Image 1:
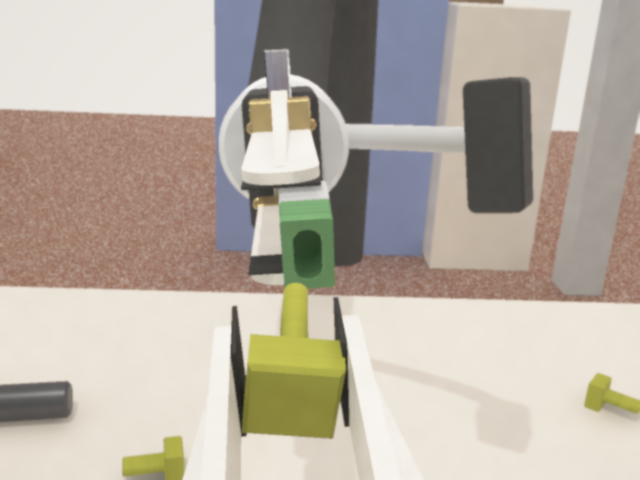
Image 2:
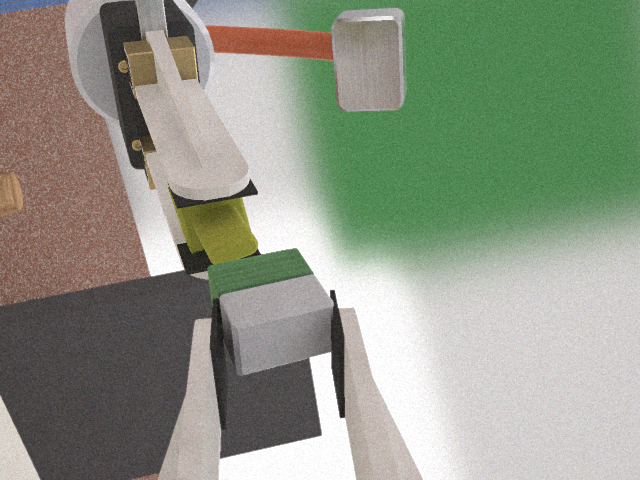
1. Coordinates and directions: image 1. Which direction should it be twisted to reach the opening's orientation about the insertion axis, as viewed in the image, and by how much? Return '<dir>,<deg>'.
counterclockwise,9
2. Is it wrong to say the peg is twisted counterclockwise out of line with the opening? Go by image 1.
Yes
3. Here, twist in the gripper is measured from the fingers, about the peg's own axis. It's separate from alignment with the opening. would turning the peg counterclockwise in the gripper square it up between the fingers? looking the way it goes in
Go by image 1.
yes
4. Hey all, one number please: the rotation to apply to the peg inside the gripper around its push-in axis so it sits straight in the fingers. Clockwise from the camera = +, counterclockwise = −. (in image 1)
-9°
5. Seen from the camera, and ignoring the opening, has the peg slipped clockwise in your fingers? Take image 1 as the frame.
Yes
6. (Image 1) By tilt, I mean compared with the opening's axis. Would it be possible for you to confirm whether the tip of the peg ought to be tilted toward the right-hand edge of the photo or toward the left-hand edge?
It ought to be tilted toward the left-hand edge.
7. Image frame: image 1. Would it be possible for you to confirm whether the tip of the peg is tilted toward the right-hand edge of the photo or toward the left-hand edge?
It is tilted toward the right-hand edge.
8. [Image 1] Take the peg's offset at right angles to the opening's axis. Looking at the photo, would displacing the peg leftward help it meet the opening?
No
